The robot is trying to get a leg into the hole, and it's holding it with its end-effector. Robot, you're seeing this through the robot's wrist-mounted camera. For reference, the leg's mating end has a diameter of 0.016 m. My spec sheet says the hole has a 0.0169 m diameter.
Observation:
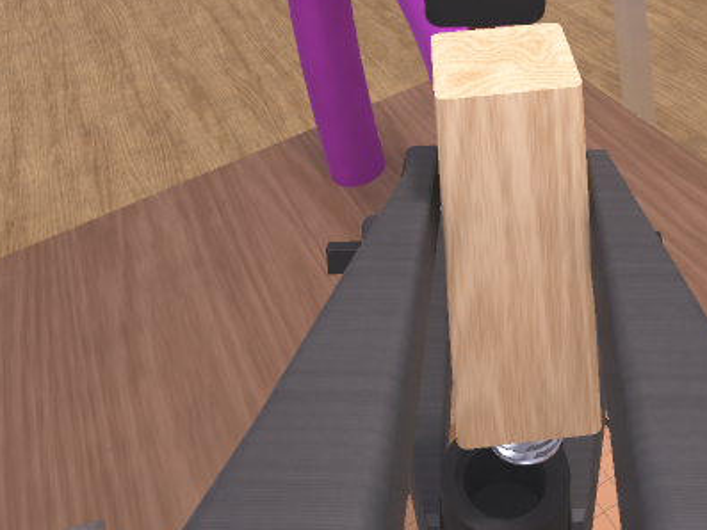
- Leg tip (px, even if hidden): [524, 432]
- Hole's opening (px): [505, 472]
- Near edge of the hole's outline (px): [504, 512]
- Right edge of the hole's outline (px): [547, 473]
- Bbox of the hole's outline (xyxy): [463, 436, 547, 512]
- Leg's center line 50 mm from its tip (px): [512, 235]
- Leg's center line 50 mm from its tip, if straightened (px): [526, 234]
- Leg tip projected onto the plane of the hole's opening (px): [524, 455]
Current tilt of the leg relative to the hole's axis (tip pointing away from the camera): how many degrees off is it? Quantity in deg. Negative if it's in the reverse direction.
0
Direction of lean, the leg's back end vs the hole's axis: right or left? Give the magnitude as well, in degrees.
Left, 3°
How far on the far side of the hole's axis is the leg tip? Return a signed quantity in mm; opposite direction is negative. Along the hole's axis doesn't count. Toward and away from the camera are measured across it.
+4.0
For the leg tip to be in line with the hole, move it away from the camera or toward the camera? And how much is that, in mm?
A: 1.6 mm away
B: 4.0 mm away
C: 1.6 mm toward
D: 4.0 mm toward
D
